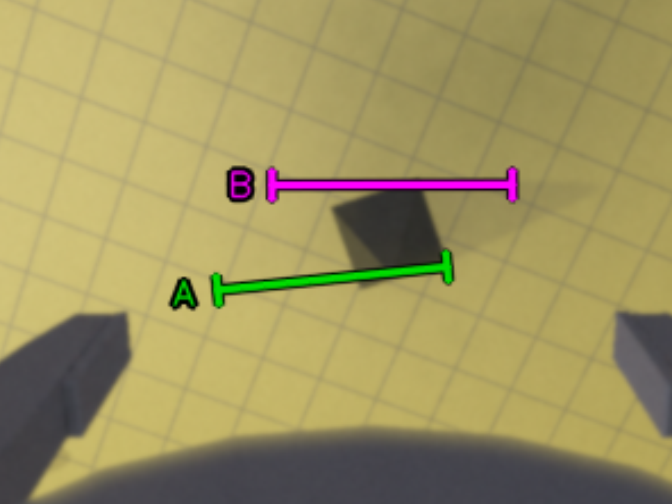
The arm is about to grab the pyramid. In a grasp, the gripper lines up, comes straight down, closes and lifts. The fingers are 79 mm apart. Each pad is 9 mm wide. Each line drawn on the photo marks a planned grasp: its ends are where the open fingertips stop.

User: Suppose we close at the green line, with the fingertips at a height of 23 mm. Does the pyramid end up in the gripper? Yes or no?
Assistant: Yes
